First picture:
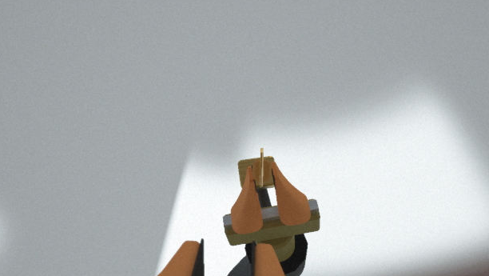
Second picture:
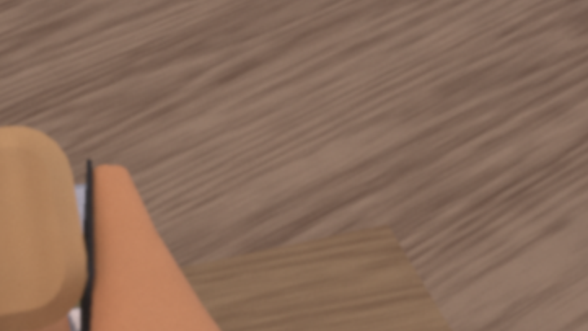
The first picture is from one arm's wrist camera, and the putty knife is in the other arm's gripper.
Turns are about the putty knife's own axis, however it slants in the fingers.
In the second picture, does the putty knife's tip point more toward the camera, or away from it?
away
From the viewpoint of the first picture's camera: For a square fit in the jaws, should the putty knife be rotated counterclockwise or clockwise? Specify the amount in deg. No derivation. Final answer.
counterclockwise, 12 degrees
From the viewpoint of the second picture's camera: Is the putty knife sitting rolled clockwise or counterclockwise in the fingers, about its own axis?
counterclockwise
